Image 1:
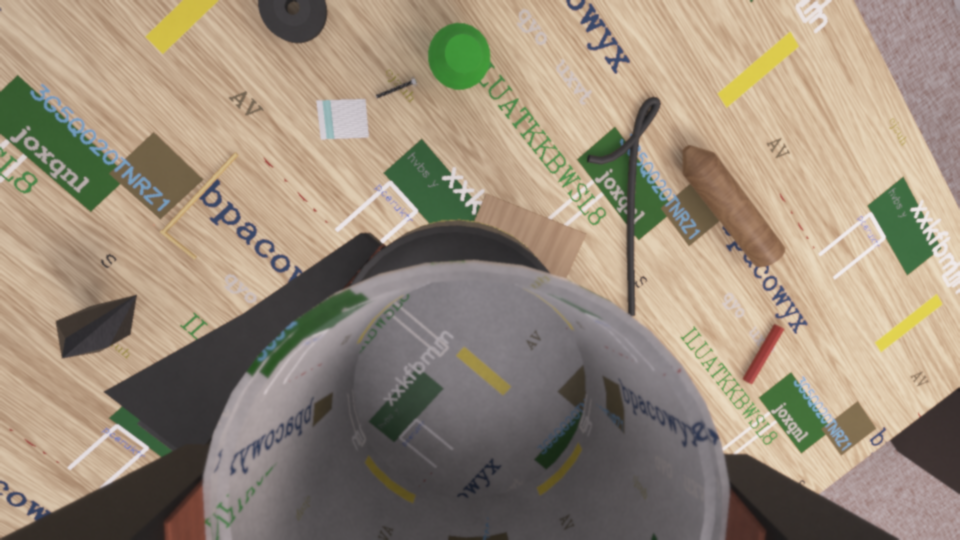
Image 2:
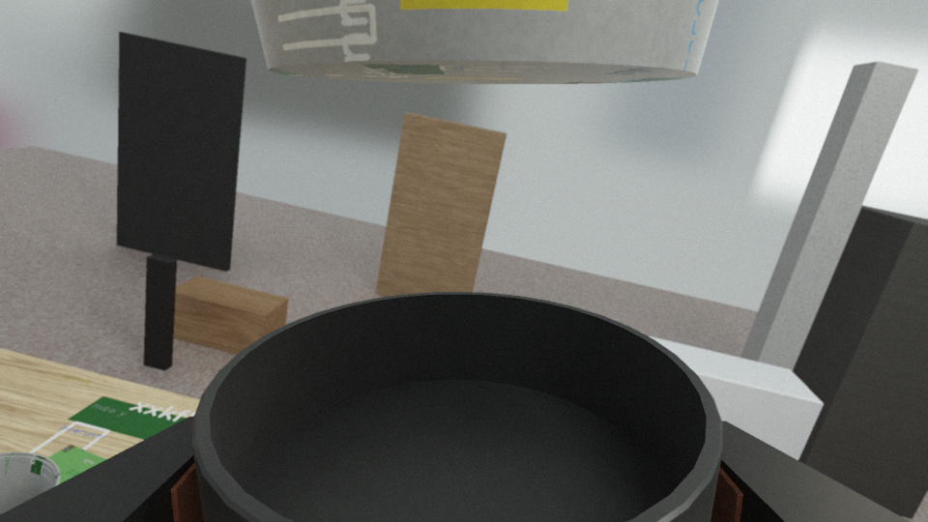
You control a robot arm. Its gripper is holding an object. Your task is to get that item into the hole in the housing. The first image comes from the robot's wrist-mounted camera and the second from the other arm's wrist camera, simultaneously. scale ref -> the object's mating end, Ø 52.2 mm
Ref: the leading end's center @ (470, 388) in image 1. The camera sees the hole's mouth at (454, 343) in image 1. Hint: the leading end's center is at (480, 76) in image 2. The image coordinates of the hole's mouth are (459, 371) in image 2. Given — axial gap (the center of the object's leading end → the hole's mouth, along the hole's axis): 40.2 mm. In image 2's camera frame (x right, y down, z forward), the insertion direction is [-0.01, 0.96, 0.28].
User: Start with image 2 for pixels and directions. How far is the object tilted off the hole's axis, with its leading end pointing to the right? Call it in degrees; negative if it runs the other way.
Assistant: 0
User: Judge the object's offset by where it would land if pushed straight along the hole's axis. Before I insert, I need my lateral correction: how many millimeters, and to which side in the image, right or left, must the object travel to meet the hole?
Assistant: 2.3 mm, left
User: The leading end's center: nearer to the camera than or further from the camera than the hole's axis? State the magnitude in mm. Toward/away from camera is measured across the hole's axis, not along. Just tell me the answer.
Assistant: Further, 4.6 mm
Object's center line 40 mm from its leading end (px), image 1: (467, 489)
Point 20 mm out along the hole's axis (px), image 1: (451, 366)
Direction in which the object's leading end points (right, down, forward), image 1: [-0.01, -0.16, 0.99]
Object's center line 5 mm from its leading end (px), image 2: (481, 35)
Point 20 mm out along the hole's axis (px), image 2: (460, 235)
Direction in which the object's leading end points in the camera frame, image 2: [-0.01, 0.96, 0.28]
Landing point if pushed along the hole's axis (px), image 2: (474, 357)
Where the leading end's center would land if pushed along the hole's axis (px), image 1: (471, 337)
